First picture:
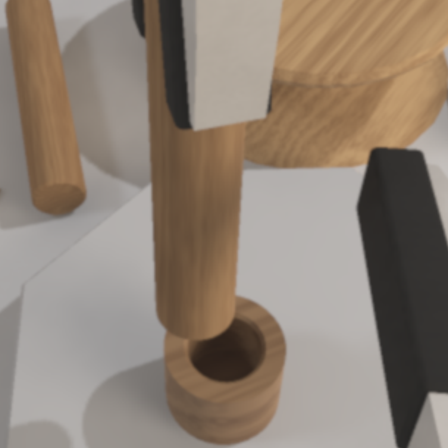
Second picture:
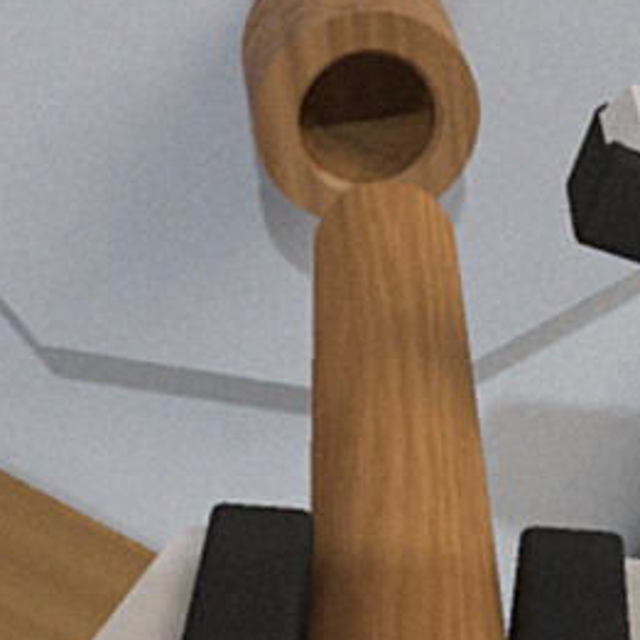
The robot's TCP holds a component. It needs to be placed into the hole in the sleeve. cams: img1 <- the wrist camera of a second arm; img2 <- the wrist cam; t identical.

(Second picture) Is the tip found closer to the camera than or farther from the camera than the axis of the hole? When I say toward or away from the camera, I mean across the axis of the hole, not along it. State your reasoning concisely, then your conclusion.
The second picture: tip at (384, 244), hole at (368, 122)
The first picture: tip at (195, 310), hole at (224, 346)
Let g be the gap along the axis, d the offset away from the second picture's camera, and s the offset to the right in the second picture
s ≈ -1.6 mm
In the second picture it looks 10.2 mm out along the axis: 0.43 g + 0.9 d + 0.01 s = 10.2
In the first picture it looks 5.2 mm out along the axis: 0.49 g - 0.5 d - 0.71 s = 5.2
Solving: g = 13.4 mm, d = 5.0 mm
Final answer: farther
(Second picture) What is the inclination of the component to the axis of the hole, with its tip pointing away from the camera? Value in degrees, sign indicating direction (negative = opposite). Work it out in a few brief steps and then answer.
If it were straight, the component would be seen about 29° from end-on
It's seen about 26° from end-on
Its rear end leans 29 - 26 = 3° closer to the camera, so its tip points farther from the camera
Final answer: 3
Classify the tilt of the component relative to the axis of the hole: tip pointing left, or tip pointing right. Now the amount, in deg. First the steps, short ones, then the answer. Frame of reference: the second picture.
Tip at (384, 244)
50 mm back along its center line: (403, 584)
If it were straight, that would be at (485, 604)
The difference has a component of 72.5 px left
At about 15.2 px/mm, that's 72.5 / 15.2 = 4.8 mm
Its rear end leans asin(4.8 / 50) = 6° that way, so its tip points right
Final answer: 6° right
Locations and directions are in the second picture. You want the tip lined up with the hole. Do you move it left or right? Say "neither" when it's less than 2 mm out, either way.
neither
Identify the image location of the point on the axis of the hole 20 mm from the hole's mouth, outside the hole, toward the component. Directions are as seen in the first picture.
(228, 281)
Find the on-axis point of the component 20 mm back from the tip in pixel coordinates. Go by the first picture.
(196, 223)
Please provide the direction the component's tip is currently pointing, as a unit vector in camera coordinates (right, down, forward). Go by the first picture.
[0.02, 0.72, 0.69]
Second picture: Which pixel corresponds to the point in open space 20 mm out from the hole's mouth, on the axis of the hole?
(398, 225)
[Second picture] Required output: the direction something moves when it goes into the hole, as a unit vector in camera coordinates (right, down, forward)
[-0.14, -0.64, 0.76]
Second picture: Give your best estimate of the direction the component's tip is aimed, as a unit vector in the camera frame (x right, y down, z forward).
[-0.03, -0.61, 0.79]
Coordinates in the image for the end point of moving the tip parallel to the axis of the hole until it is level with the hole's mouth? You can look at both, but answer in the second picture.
(365, 175)
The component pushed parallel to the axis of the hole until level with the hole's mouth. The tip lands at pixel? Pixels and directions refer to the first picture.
(195, 352)
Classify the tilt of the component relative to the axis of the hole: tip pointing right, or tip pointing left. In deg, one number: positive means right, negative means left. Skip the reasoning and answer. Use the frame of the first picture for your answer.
0
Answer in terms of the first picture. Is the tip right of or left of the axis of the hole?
left
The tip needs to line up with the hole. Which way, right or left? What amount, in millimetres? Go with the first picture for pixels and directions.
5.0 mm right
